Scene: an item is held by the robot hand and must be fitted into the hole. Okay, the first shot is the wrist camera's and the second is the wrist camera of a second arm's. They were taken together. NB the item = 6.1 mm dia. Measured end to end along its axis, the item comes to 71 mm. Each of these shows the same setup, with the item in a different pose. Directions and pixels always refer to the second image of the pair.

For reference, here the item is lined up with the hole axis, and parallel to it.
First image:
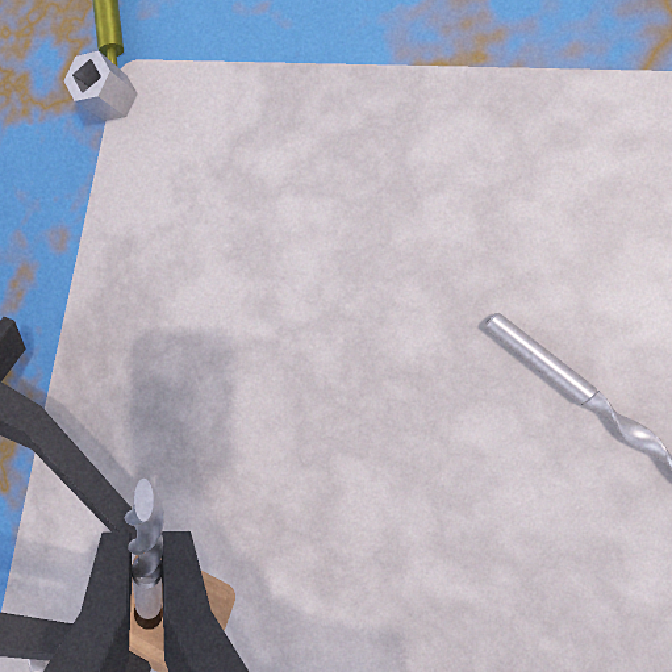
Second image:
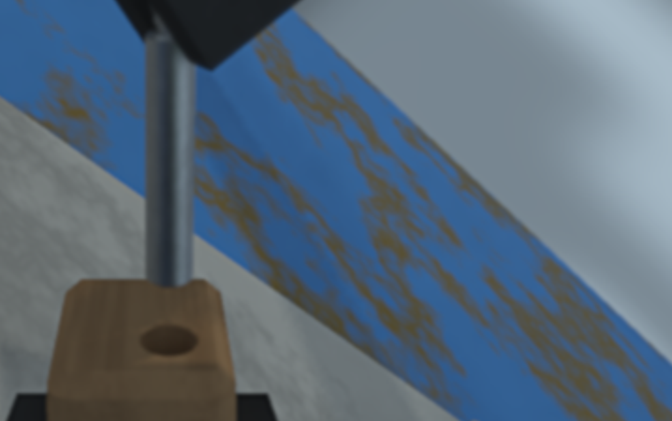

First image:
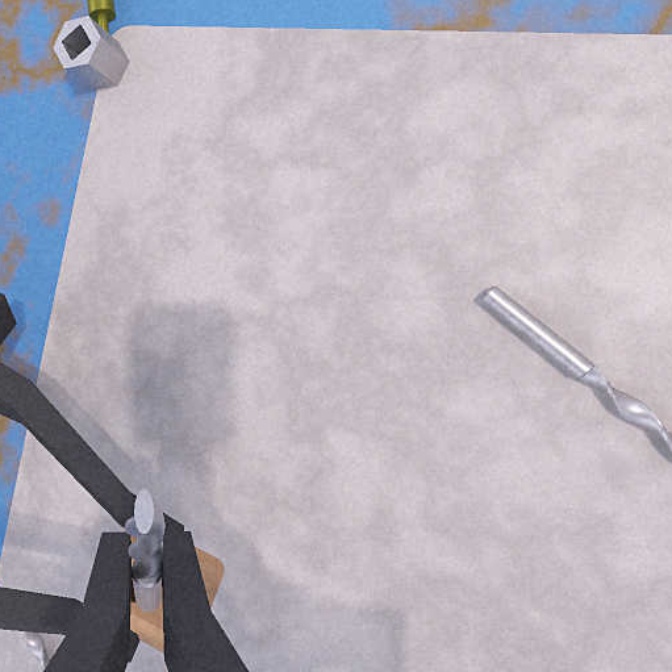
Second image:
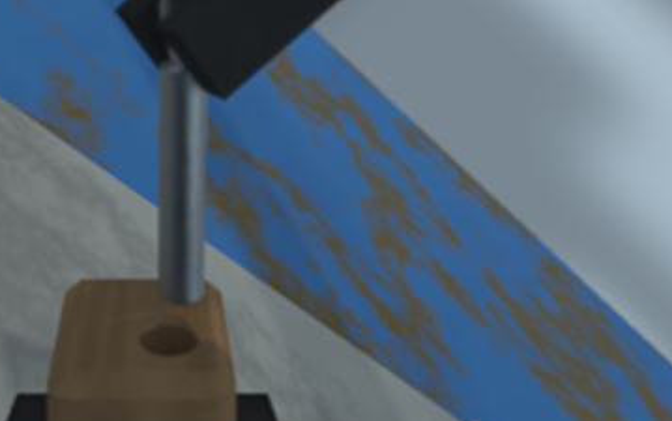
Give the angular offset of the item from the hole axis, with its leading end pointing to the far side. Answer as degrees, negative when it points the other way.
0
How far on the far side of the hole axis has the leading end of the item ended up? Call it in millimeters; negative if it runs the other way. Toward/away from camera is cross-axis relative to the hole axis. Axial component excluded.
+4.2
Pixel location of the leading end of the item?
[181, 295]
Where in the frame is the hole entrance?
[168, 339]
